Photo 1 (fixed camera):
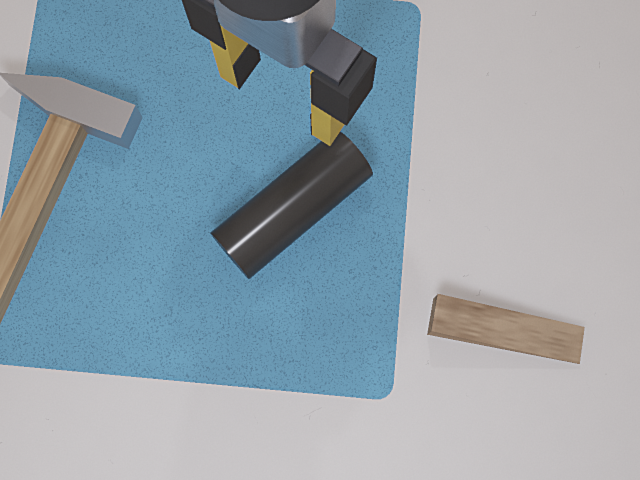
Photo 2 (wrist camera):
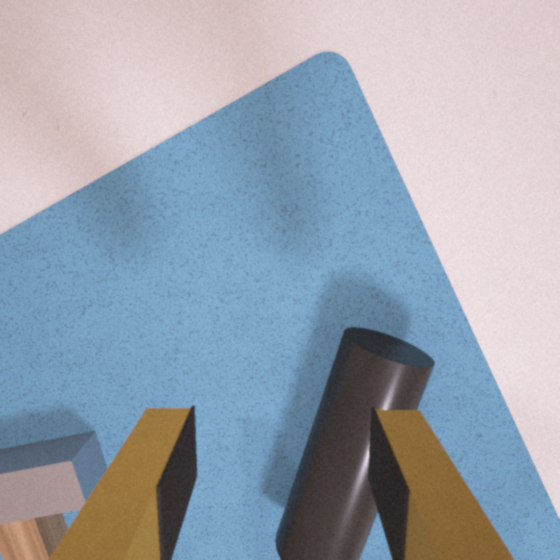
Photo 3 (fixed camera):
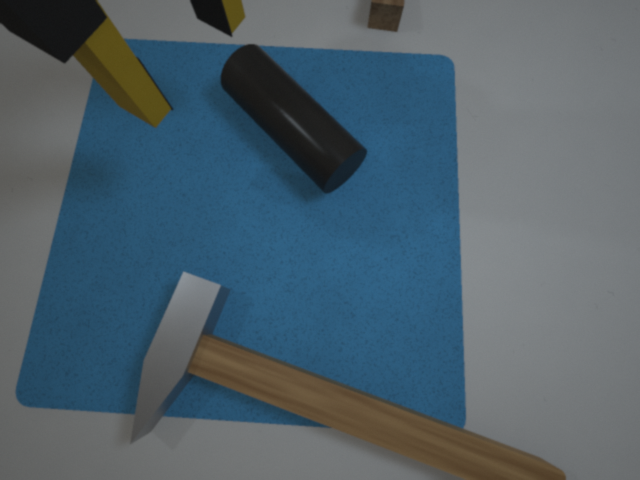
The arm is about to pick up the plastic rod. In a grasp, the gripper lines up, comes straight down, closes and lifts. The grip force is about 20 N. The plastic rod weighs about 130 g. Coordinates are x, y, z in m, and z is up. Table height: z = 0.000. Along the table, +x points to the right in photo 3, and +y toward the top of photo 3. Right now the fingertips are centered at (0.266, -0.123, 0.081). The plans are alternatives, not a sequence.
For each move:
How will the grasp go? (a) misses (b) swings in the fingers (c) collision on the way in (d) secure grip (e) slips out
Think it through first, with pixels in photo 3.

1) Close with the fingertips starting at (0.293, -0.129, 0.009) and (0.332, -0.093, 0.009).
Open fingertips: (258, 140) and (311, 96)
Their height above the table: 0.009 m
Way in: clear.
The fingers overlap it by 0.031 m from their tips.
Width at the pads: 0.040 m
Once gripped, the pads press on it head-on.
Weight: about 130 g
Center of mass: (292, 119), 0.010 m horizontally from the middle of where it's gripped
The pads can hold that.
Answer: d

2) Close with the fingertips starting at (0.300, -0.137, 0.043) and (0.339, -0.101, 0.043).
Open fingertips: (259, 125) and (319, 75)
Their height above the table: 0.043 m
Way in: clear.
Between the pads: nothing. They close 0.002 m short of it.
Answer: a

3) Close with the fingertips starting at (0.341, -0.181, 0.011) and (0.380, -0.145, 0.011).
Open fingertips: (324, 206) and (378, 158)
Their height above the table: 0.011 m
Way in: clear.
The fingers overlap it by 0.029 m from their tips.
Width at the pads: 0.040 m
Once gripped, the pads press on it head-on.
Weight: about 130 g
Center of mass: (292, 119), 0.054 m horizontally from the middle of where it's gripped
The pads can hold that.
Answer: d

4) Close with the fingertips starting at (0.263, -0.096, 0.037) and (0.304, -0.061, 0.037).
Open fingertips: (209, 75) and (270, 33)
Their height above the table: 0.037 m
Way in: clear.
The fingers overlap it by 0.004 m from their tips.
They meet a corner or a slope.
That's too steep for friction to hold.
Answer: e

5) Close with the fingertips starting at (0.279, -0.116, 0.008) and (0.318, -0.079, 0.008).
Open fingertips: (240, 125) and (293, 82)
Their height above the table: 0.008 m
Way in: clear.
The fingers overlap it by 0.033 m from their tips.
Width at the pads: 0.040 m
Once gripped, the pads press on it head-on.
Weight: about 130 g
Center of mass: (292, 119), 0.030 m horizontally from the middle of where it's gripped
The pads can hold that.
Answer: d

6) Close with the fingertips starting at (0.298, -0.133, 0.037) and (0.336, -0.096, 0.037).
Open fingertips: (257, 123) and (316, 75)
Their height above the table: 0.037 m
Way in: clear.
The fingers overlap it by 0.004 m from their tips.
They meet a corner or a slope.
That's too steep for friction to hold.
Answer: e
